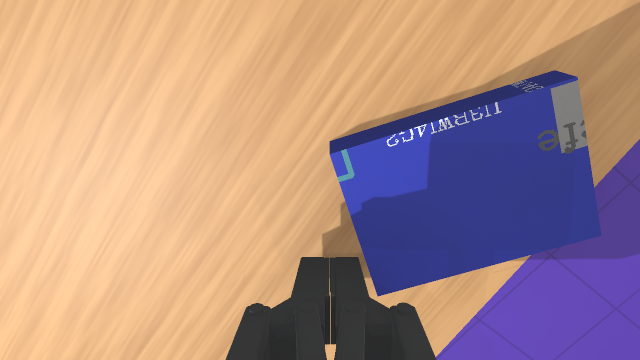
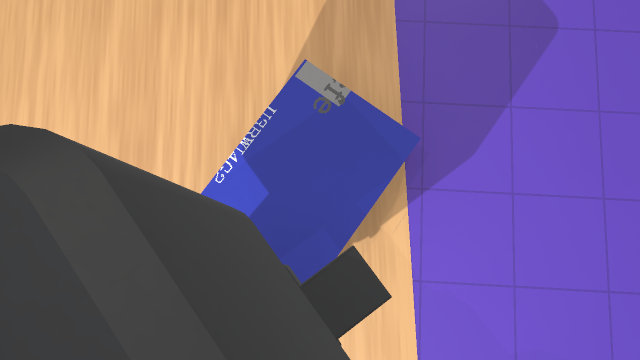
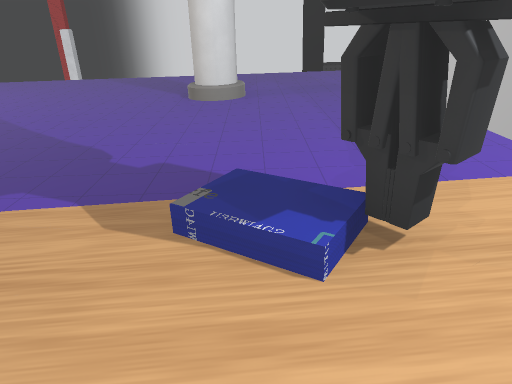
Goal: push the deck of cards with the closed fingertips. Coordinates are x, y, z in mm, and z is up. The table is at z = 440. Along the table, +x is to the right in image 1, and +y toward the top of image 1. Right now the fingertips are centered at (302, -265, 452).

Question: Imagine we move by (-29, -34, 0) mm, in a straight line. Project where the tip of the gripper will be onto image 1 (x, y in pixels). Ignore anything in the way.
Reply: (256, 354)

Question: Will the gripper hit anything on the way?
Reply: No
